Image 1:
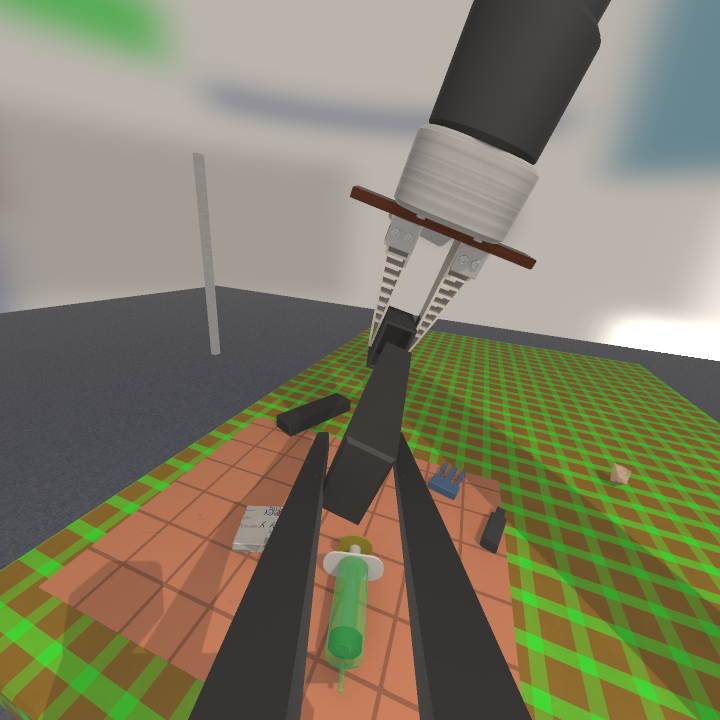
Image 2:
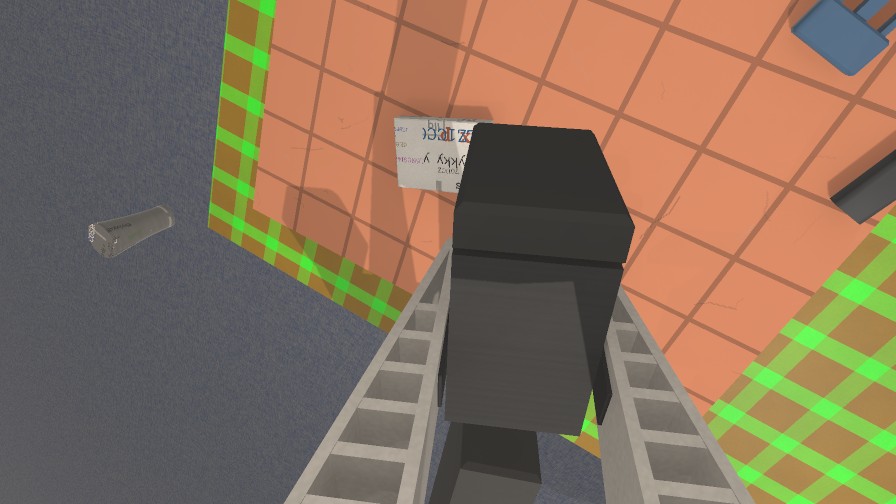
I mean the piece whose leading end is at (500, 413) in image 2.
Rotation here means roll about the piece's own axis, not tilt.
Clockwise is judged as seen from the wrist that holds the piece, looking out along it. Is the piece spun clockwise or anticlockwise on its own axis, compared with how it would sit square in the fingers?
clockwise
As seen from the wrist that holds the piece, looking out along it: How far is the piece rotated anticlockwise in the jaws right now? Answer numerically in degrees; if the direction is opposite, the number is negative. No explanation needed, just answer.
-22.7
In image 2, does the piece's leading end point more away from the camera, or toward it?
toward
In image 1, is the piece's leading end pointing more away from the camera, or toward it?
away
